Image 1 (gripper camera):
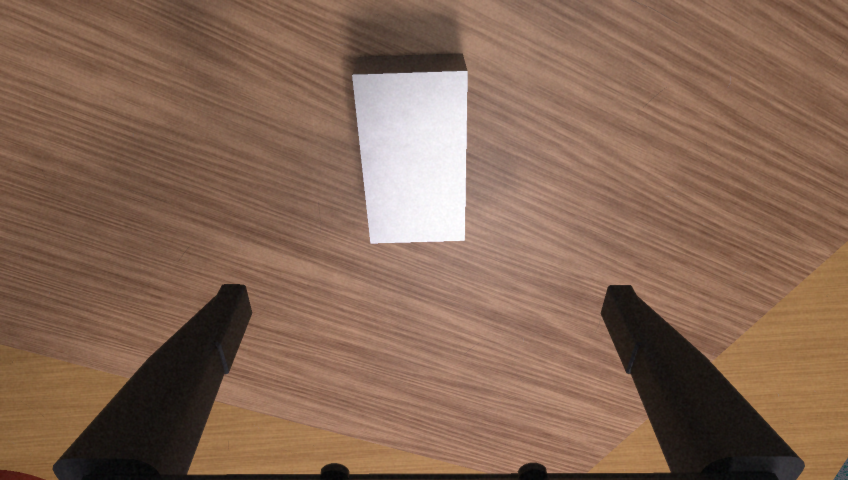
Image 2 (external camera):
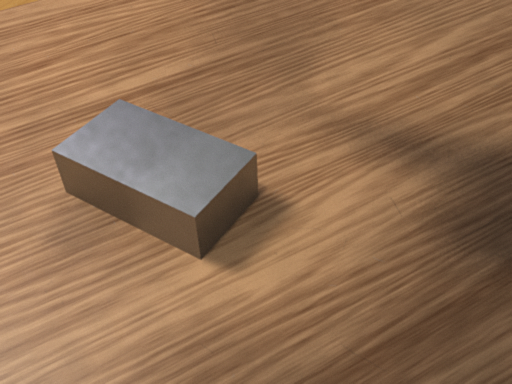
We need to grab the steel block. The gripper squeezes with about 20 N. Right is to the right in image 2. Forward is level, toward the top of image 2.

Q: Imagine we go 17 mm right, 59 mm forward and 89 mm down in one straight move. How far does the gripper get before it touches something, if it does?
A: About 86 mm
